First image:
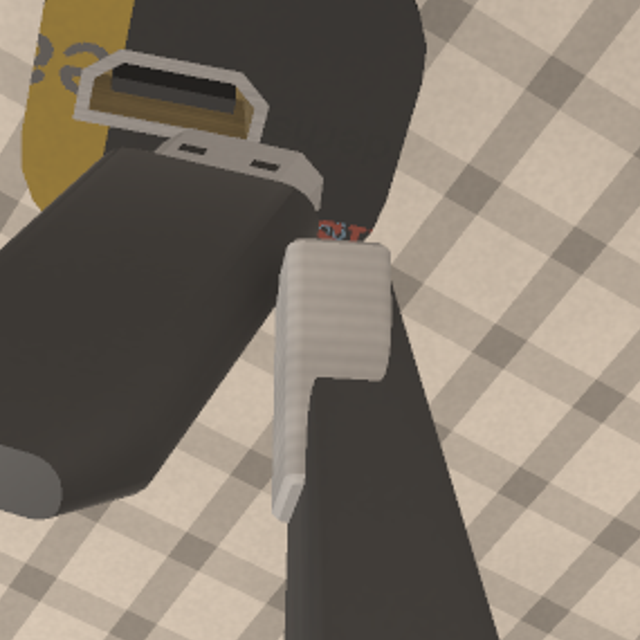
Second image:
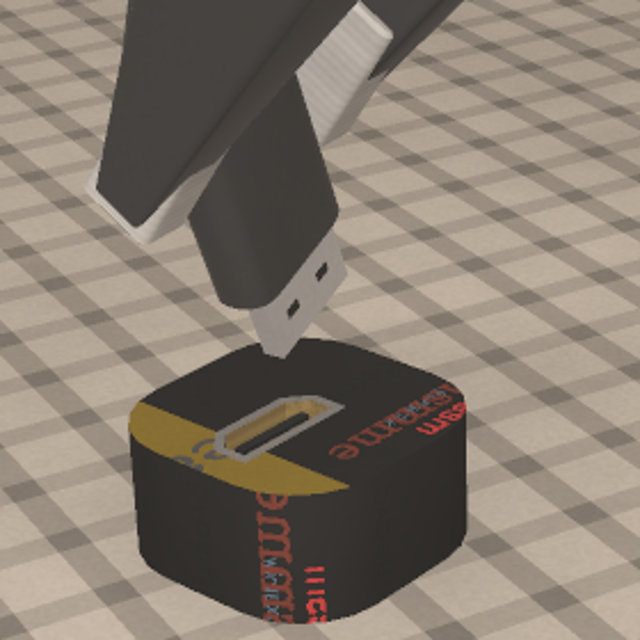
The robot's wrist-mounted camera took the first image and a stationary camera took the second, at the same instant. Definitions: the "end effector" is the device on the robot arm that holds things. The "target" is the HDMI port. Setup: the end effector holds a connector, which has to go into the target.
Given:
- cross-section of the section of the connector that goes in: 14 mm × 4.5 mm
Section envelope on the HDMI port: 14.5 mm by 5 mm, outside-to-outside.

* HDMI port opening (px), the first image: (173, 99)
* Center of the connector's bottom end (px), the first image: (243, 163)
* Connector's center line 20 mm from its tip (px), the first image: (154, 263)
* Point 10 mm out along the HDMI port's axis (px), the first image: (173, 145)
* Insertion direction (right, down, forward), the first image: [0.00, -0.50, 0.87]
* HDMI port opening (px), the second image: (272, 424)
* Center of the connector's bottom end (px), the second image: (300, 313)
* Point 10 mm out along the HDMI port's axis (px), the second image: (268, 345)
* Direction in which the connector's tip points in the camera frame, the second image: [0.22, 0.67, 0.71]
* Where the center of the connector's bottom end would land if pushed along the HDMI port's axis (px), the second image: (304, 405)
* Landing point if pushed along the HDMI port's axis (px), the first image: (238, 108)
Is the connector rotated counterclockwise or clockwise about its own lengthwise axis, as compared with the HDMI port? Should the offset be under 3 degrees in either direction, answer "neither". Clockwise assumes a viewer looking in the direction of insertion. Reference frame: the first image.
Counterclockwise
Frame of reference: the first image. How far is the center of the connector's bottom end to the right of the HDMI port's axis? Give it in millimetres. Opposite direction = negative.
+5.7
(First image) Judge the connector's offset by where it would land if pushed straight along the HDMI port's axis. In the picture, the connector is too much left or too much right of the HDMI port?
Too much right
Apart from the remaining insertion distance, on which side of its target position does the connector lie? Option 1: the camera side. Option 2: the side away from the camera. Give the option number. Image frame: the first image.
2
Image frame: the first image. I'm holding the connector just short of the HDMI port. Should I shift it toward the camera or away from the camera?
I should shift it toward the camera.
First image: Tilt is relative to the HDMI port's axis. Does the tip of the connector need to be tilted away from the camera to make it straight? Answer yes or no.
no
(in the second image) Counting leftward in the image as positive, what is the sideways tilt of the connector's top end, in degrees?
13°
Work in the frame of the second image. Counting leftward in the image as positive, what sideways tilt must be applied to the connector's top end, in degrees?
-13°
